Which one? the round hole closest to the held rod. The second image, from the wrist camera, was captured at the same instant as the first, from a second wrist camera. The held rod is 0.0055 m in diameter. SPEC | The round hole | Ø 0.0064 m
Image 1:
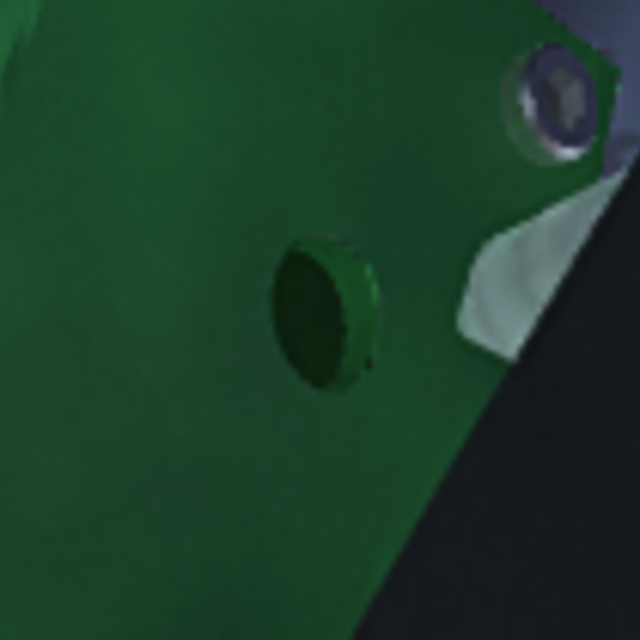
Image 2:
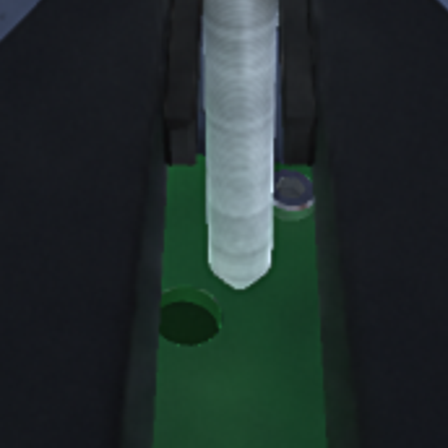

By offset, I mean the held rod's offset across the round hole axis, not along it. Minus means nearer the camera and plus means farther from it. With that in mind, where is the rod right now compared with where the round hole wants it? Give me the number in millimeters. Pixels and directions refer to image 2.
+0.7 mm
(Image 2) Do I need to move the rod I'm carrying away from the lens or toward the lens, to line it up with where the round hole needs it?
I need to move it toward the lens.
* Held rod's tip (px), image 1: (471, 322)
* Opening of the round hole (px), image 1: (327, 311)
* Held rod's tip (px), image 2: (239, 283)
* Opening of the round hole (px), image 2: (187, 314)
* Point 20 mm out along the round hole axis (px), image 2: (215, 160)
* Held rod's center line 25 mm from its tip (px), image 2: (239, 70)
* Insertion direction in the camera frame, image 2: [-0.16, 0.79, 0.59]
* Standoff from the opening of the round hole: 4.9 mm
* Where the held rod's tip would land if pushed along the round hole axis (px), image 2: (232, 317)
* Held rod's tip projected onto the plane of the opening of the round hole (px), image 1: (392, 349)
